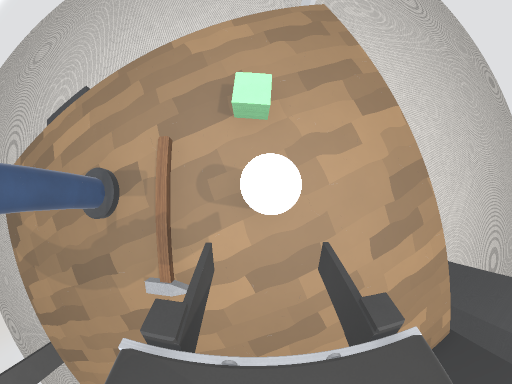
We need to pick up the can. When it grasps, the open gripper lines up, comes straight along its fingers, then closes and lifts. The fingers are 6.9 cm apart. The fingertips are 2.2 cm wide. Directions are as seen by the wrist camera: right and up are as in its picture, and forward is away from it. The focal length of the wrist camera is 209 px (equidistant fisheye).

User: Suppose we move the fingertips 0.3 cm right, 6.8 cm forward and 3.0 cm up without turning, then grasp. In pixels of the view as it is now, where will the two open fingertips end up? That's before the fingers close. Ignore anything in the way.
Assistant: (230, 203) and (303, 204)

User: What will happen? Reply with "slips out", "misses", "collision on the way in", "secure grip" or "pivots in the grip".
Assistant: secure grip
